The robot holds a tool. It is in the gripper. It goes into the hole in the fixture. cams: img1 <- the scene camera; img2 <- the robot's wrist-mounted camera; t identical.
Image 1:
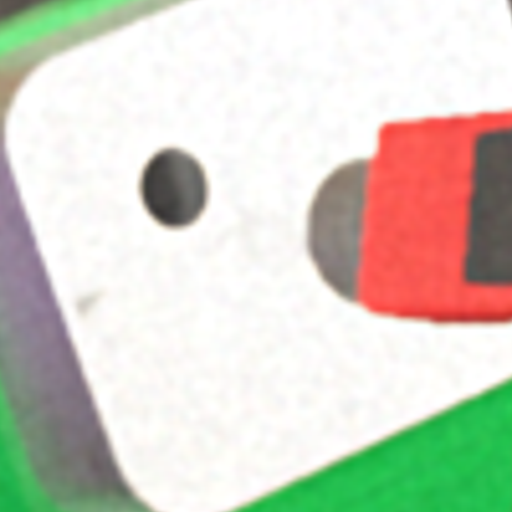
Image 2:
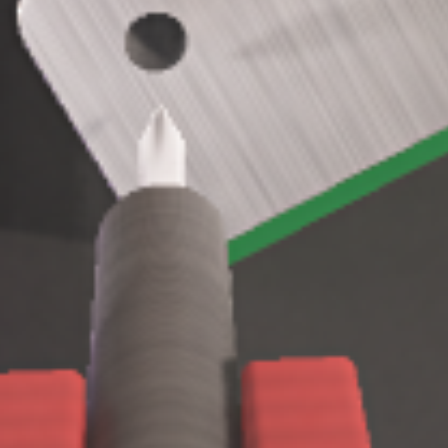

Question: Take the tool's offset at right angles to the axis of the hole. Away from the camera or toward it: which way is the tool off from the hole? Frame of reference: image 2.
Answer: away
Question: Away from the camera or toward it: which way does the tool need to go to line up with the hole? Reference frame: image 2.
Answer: toward
